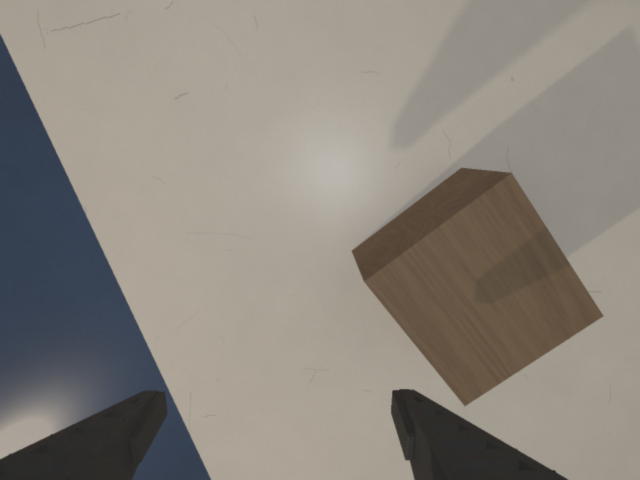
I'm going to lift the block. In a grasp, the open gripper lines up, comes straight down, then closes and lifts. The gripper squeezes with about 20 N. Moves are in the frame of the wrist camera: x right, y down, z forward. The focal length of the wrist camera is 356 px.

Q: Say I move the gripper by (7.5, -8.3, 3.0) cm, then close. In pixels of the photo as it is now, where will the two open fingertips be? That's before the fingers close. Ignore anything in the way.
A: (380, 168) and (556, 169)

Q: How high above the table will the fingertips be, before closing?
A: 1.8 cm

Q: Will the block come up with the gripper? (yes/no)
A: no

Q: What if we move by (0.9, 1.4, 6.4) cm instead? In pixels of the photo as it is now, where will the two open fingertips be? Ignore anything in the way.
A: (238, 372) and (383, 371)

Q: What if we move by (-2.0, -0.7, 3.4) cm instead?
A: (153, 349) and (327, 349)

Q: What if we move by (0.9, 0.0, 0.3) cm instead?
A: (197, 397) and (415, 396)
